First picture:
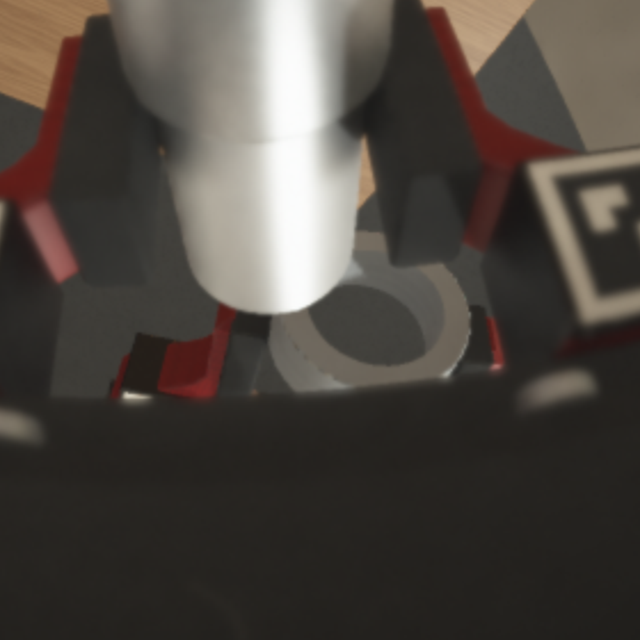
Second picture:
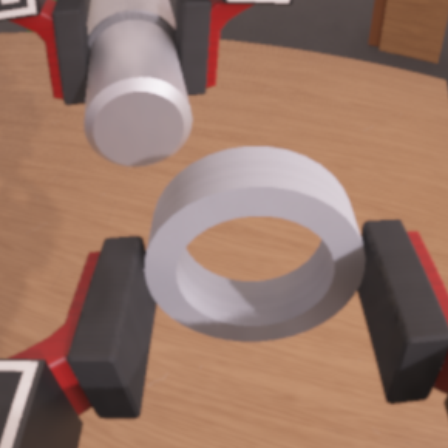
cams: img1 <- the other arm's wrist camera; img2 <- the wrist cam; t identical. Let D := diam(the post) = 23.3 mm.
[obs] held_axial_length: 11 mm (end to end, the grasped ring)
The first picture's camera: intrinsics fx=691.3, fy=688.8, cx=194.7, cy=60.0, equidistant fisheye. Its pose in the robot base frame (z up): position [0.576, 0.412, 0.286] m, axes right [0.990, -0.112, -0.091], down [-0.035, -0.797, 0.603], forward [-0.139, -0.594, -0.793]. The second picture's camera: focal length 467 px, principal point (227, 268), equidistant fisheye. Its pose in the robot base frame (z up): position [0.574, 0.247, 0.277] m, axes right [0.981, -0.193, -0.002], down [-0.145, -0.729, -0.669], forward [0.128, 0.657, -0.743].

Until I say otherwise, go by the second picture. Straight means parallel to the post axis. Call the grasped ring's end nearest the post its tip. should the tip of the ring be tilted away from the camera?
no
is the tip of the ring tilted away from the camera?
yes
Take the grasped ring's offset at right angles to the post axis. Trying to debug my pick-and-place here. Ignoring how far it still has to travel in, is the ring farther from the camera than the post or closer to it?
Farther
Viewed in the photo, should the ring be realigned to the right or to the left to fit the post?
Left
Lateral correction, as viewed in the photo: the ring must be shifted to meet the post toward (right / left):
Left
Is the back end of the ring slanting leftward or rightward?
It slants leftward.
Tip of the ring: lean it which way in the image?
Left
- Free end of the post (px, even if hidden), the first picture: (270, 248)
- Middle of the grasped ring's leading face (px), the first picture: (377, 304)
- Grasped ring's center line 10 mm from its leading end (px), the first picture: (362, 334)
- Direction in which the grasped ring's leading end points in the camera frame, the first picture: [0.08, -0.82, -0.57]
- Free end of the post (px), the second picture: (138, 130)
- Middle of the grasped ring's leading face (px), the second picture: (252, 232)
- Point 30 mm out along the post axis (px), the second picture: (149, 233)
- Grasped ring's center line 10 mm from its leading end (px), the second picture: (255, 272)
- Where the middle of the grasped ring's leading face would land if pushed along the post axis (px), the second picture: (223, 140)
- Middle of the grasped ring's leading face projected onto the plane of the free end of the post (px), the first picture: (393, 213)
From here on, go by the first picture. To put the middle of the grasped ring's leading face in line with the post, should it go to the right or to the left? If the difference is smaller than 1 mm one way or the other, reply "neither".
Left
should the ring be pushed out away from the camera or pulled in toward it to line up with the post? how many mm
pulled in toward the camera, 7.2 mm
